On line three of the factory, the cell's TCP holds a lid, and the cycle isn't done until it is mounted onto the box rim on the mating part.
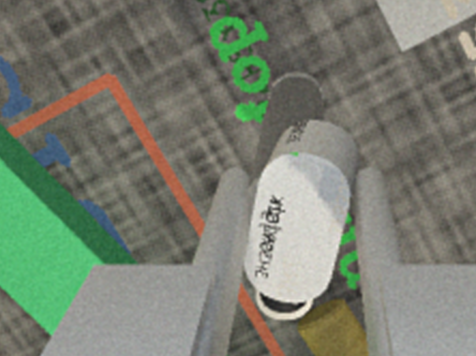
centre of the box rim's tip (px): (284, 263)
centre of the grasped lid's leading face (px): (309, 191)
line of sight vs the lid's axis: 25 deg
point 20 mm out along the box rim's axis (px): (280, 307)
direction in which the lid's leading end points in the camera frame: [0.16, -0.43, 0.89]
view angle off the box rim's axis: 23 deg
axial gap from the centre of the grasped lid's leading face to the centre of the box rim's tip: 2.3 mm
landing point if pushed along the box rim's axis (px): (309, 188)
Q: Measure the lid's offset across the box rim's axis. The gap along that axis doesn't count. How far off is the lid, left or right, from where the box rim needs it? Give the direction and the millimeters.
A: 4.1 mm right
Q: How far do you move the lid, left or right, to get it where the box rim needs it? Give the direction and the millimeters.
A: 4.1 mm left
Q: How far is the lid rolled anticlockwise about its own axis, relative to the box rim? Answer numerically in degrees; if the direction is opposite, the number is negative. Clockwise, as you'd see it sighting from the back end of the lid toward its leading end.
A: -12
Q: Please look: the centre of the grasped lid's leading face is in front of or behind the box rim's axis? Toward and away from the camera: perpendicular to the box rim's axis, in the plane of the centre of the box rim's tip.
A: in front
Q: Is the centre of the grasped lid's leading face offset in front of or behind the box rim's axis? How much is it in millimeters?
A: in front, 15.8 mm
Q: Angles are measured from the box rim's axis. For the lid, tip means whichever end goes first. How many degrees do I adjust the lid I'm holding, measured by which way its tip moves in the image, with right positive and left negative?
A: -8°
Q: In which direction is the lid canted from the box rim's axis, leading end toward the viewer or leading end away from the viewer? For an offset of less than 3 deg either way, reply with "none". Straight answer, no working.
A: toward
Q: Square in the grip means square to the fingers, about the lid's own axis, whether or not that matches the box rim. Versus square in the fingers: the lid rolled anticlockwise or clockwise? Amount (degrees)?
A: clockwise, 12 deg
